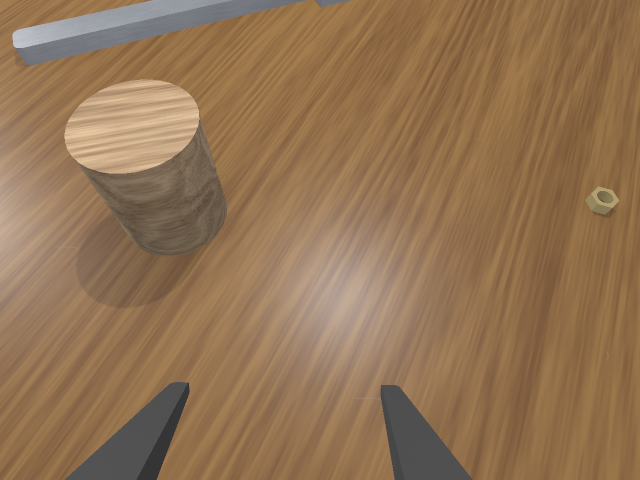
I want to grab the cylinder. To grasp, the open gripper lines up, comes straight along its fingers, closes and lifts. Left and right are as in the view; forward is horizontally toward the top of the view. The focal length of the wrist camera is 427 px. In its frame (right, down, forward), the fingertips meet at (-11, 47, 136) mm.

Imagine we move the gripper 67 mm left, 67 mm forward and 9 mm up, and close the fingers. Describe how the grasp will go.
The fingers miss it, and close on air.
